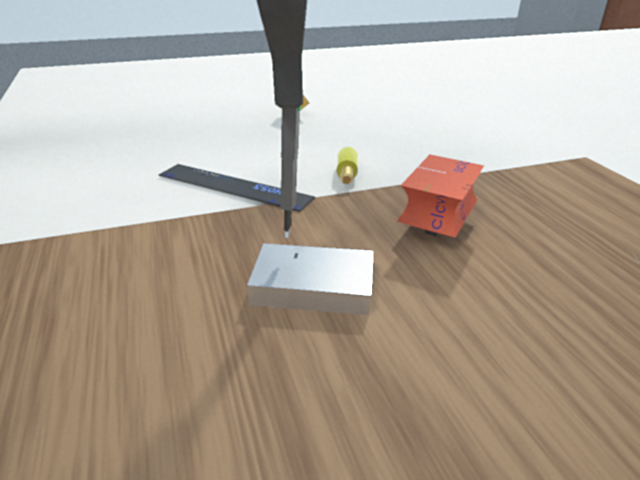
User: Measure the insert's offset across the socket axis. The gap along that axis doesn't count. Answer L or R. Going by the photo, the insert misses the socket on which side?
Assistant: L
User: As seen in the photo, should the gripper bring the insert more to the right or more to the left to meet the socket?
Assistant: It should bring it more to the right.
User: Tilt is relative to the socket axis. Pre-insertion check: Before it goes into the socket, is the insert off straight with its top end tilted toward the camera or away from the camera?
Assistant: Its top end is tilted 4° away from the camera.
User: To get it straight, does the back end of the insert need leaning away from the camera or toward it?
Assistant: Toward the camera
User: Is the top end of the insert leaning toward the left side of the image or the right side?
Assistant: Right side
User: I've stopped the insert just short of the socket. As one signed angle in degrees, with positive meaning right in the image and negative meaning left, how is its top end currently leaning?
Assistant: 3°
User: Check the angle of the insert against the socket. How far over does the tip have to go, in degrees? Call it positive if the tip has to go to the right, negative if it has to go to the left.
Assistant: +3°
